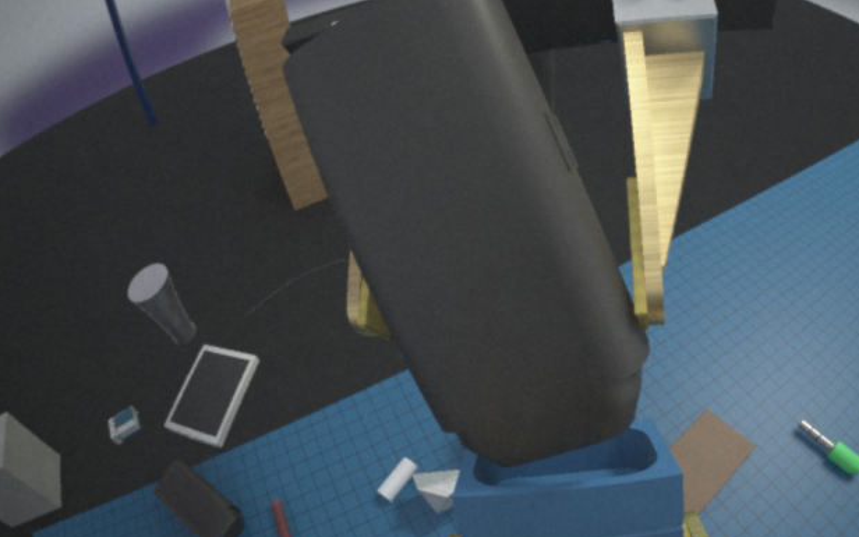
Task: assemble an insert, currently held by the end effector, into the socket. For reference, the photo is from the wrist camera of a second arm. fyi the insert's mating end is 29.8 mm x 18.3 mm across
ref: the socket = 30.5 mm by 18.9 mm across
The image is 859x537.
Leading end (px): [565, 429]
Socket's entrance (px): [564, 455]
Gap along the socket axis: 6.4 mm
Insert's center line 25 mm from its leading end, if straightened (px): [550, 275]
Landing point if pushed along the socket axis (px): [569, 464]
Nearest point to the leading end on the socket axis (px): [560, 421]
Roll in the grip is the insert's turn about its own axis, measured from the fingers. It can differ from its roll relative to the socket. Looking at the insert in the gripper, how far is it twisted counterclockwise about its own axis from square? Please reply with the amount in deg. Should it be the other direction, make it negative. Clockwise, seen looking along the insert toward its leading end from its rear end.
1
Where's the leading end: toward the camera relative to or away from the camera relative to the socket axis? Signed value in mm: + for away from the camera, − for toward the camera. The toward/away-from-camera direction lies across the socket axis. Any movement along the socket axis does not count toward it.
-3.7
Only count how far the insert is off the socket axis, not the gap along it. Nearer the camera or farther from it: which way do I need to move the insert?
Farther from it.
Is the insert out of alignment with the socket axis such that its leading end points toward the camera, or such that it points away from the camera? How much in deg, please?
Away, 3°
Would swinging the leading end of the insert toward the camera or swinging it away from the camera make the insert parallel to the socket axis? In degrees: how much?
Toward, 3°
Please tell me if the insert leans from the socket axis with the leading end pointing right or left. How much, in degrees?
Right, 19°
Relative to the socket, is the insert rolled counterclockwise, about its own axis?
No
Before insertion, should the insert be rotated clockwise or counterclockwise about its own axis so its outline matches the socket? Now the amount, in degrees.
Counterclockwise, 12°
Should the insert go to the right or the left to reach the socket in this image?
The left
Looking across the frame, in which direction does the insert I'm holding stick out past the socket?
To the right.
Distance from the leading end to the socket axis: 3.7 mm
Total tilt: 19°
